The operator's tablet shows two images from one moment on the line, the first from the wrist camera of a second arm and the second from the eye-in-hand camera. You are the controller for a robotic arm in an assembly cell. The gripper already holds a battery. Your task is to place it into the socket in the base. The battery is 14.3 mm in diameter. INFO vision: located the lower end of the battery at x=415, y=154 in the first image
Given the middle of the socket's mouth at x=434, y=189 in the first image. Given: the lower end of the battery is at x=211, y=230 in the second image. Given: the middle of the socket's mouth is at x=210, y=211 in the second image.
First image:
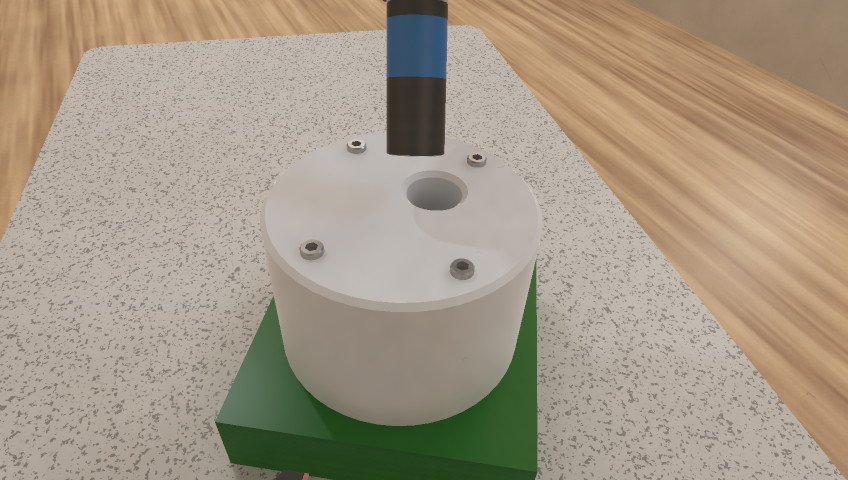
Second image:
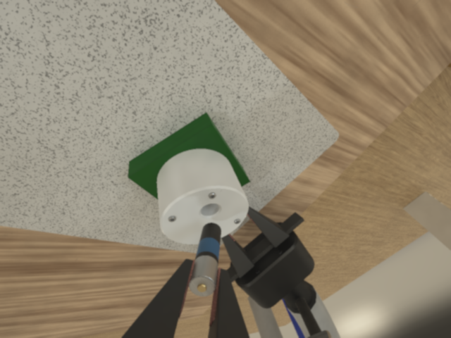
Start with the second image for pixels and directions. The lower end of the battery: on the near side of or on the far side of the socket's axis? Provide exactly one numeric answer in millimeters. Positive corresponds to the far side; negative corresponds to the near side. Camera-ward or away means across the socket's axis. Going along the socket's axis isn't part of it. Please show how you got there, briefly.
The second image: tip at x=211, y=230, socket at x=210, y=211
The first image: tip at x=415, y=154, socket at x=434, y=189
Let g be the gap along the axis, d the offset away from the second image's camera, and s the offset to the right in the second image
s ≈ -3.0 mm
In the second image it looks 14.0 mm out along the axis: 0.8 g + 0.6 d + 0.01 s = 14.0
In the first image it looks 8.2 mm out along the axis: 0.8 g - 0.54 d - 0.26 s = 8.2
Solving: g = 13.2 mm, d = 5.8 mm
Answer: 5.8
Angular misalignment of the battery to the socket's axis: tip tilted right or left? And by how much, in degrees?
14° right
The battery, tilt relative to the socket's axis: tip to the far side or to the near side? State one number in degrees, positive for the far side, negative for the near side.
26
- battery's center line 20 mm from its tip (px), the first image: x=416, y=69
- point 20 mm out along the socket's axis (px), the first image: x=438, y=123
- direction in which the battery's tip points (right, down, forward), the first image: [-0.02, 0.98, 0.21]
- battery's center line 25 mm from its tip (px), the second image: x=207, y=253
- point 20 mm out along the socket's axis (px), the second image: x=216, y=233
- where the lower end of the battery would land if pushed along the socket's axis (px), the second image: x=208, y=216
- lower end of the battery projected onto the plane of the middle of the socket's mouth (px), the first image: x=414, y=197
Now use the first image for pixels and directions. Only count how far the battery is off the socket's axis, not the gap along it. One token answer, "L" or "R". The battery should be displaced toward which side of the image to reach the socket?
R
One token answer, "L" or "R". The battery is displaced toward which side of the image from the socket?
L
